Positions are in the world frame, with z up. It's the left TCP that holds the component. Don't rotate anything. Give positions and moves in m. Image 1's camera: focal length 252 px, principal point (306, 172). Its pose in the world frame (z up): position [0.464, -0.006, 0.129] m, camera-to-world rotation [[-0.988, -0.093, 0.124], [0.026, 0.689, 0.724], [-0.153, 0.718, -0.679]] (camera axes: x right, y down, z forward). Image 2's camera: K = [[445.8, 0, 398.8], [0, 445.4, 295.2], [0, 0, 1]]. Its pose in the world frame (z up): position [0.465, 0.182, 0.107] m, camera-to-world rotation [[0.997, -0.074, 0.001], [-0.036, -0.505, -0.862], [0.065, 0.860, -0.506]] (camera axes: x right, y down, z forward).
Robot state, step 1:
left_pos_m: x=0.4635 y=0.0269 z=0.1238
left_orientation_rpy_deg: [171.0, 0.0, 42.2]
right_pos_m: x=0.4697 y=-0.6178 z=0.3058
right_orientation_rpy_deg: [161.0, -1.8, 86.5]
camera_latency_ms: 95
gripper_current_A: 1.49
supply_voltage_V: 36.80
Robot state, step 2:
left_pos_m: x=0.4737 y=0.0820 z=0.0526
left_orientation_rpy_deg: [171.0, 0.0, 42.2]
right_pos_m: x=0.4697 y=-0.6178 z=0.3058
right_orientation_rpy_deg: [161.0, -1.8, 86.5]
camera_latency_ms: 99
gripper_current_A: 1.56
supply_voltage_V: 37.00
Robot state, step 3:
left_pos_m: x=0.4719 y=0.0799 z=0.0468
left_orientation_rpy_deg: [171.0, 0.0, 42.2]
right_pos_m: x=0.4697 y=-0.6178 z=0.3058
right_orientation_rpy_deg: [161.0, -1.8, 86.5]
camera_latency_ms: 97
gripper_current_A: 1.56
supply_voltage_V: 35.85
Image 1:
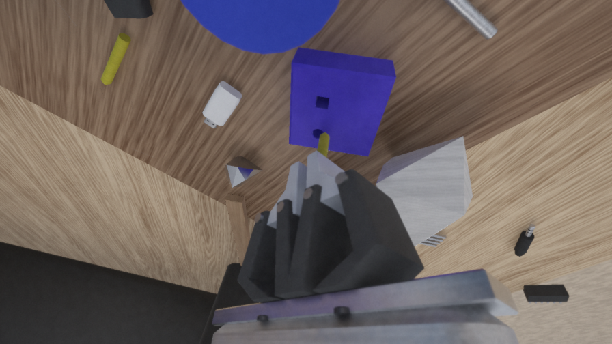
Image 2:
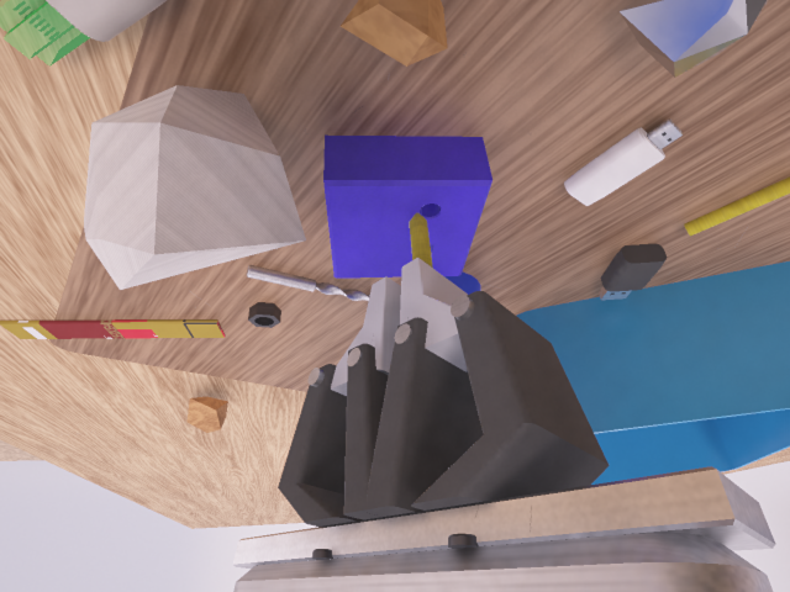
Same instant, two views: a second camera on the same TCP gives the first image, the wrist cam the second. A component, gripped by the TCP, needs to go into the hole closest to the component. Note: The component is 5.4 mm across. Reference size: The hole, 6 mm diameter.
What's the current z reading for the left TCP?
0.0468 m
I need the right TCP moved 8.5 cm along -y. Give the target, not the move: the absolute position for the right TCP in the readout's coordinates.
x=0.4697 y=-0.7028 z=0.3058
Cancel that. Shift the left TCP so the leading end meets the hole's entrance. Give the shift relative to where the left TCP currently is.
x=0.0041 y=0.0007 z=-0.0001
